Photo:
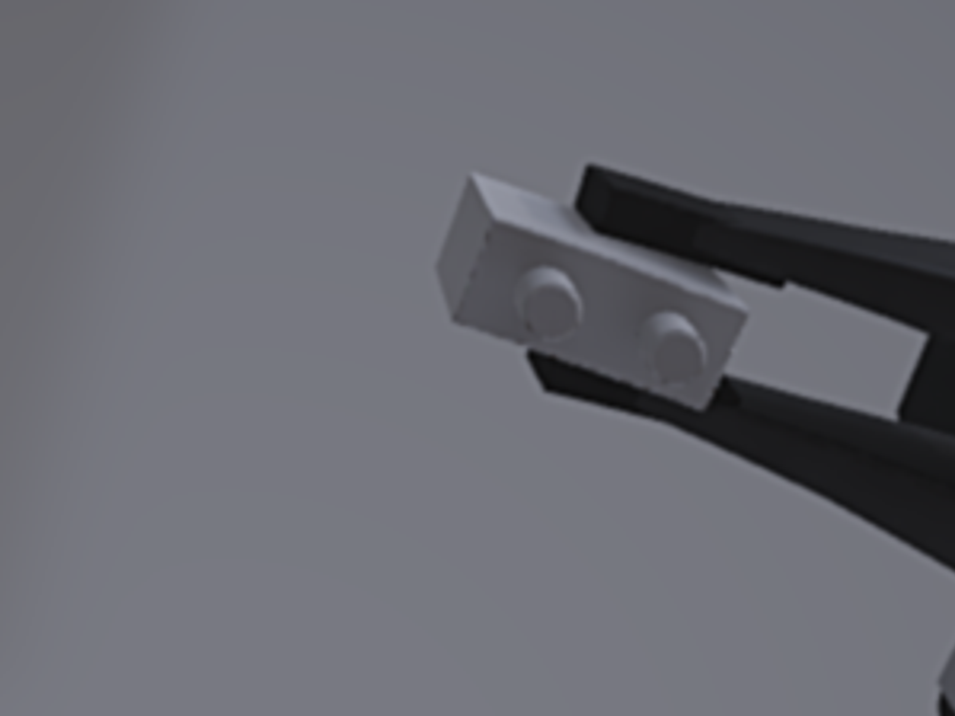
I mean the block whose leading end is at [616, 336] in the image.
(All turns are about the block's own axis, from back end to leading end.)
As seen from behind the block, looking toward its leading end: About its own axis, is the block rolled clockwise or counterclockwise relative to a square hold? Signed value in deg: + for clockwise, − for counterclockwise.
-4
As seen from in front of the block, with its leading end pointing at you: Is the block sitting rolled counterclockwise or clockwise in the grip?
clockwise
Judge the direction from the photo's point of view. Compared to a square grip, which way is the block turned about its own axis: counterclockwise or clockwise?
clockwise
